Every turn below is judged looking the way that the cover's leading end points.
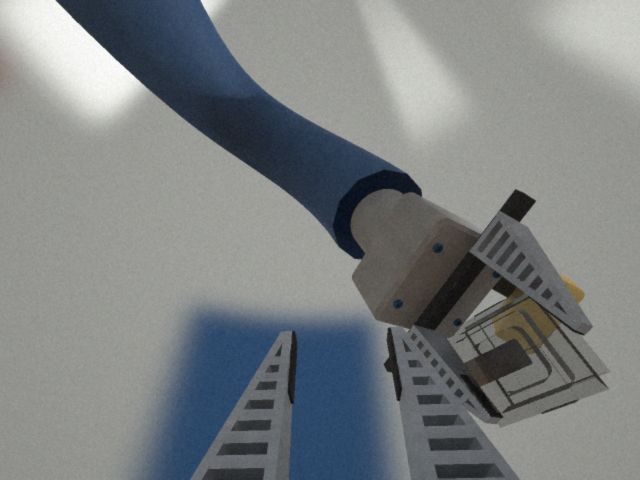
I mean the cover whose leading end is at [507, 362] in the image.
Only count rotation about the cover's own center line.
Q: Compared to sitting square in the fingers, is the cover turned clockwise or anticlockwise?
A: anticlockwise
